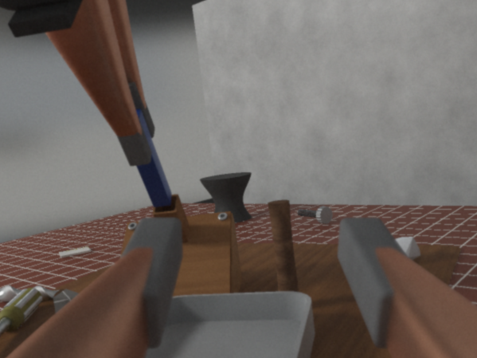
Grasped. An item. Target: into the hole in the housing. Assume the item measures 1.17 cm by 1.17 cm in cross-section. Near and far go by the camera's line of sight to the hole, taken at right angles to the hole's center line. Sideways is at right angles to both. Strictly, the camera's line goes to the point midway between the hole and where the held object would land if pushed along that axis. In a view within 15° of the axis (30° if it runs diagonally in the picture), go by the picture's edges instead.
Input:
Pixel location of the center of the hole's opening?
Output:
(165, 204)
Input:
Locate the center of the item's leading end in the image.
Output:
(162, 200)
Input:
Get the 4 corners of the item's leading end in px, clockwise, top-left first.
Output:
(154, 194), (171, 192), (170, 205), (153, 207)
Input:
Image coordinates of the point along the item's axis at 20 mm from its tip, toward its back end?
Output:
(154, 178)
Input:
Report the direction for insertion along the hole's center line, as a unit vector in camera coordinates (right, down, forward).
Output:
[0.15, 0.68, 0.72]
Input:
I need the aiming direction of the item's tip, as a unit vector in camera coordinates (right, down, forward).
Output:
[0.15, 0.68, 0.72]
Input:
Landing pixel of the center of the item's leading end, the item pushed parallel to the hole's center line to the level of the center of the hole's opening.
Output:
(163, 202)
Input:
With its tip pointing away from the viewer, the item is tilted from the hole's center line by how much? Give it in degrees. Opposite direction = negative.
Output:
0
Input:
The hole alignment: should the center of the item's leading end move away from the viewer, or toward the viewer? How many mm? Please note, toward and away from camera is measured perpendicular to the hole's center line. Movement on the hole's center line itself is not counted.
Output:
2 mm toward
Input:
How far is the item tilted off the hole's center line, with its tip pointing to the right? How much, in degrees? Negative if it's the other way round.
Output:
0
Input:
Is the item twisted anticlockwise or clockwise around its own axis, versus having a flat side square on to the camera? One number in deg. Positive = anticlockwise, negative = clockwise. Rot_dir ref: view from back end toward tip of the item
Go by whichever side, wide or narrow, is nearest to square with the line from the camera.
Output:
-19
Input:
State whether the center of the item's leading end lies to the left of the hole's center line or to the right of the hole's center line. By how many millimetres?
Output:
1 mm left
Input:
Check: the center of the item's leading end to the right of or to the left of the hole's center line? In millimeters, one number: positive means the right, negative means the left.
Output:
-1
